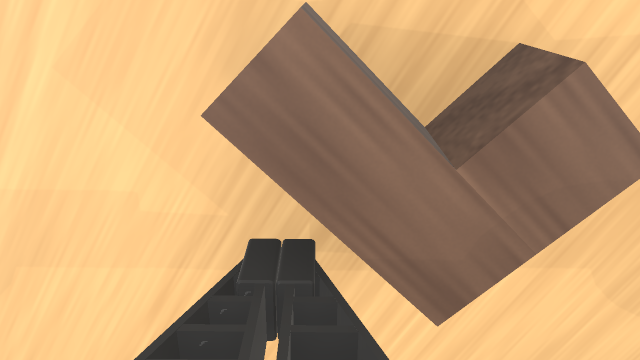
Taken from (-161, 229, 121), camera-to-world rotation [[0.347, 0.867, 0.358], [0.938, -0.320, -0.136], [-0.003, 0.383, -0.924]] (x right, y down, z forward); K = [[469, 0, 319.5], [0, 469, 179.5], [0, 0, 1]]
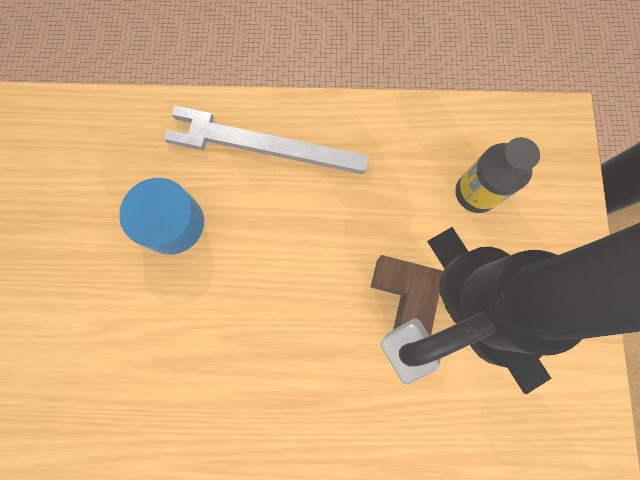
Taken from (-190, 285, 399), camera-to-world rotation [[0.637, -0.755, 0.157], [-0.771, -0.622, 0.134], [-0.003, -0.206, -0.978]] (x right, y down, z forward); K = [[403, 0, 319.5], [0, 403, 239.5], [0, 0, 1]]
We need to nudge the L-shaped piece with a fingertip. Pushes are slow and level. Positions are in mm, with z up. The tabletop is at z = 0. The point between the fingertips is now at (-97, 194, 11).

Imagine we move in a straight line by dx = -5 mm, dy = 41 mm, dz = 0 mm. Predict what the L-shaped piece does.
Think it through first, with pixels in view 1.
The push goes from (282, 266) to (422, 203).
In view 1, it goes mostly right.
The center of mass is at (417, 156). Projected to the push's height, it's at (413, 149).
The push's line passes below the center of mass.
Pushing right, below the center of mass, turns it counterclockwise.
Answer: It slides, and turns counterclockwise by about 35° (seen from above).
